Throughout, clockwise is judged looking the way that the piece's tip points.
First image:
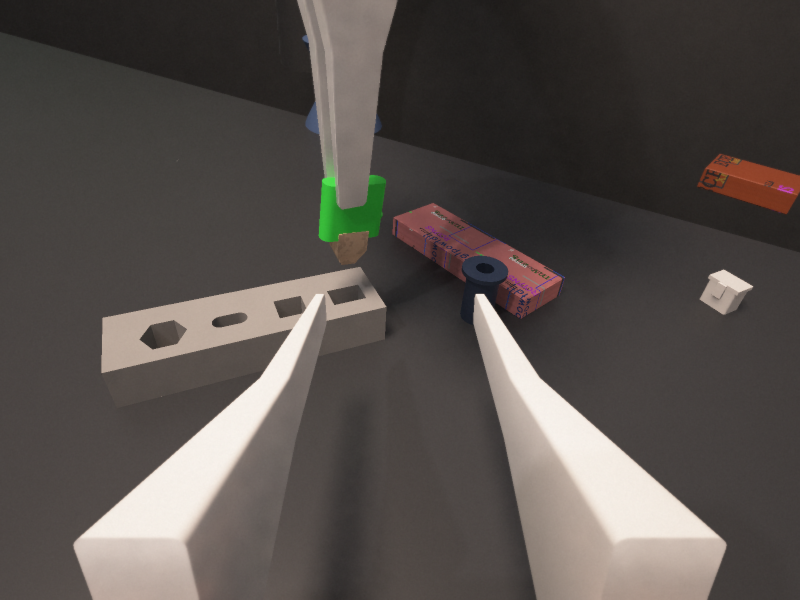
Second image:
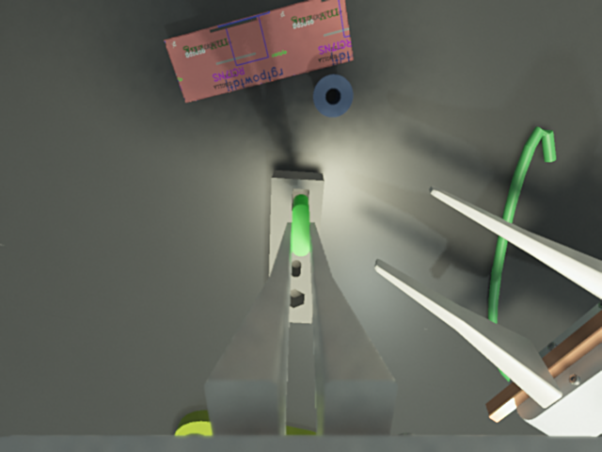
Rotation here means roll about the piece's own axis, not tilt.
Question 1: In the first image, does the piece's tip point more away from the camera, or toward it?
away
